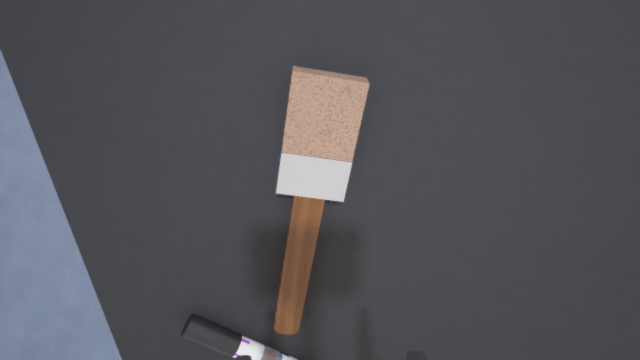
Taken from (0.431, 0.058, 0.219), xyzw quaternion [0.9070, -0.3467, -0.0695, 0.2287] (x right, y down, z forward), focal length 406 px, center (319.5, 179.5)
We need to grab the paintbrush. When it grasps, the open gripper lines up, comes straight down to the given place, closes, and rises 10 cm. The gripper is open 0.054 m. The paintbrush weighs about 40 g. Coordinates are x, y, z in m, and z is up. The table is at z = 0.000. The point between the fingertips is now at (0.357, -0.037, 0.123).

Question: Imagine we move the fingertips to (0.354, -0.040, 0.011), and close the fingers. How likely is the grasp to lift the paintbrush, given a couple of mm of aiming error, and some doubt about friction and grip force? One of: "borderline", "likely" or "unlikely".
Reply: borderline

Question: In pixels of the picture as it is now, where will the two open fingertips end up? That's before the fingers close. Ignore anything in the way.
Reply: (274, 203) and (365, 201)

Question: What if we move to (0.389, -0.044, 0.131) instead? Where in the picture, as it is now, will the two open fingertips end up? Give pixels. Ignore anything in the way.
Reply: (339, 345) and (510, 341)

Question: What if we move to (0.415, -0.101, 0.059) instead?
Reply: (440, 260) and (546, 258)
